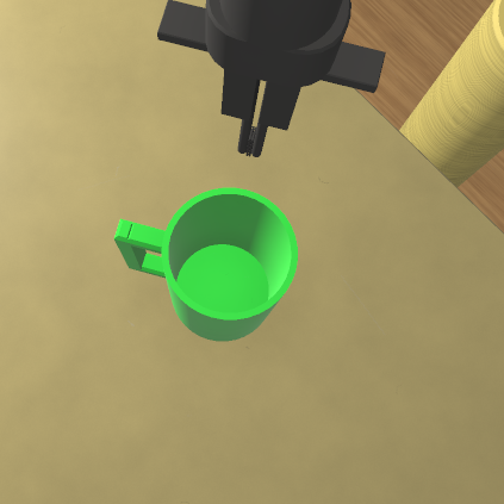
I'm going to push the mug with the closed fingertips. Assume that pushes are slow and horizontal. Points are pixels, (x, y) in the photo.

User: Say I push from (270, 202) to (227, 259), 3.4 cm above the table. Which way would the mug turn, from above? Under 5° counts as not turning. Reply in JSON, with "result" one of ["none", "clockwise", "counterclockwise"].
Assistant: {"result": "none"}
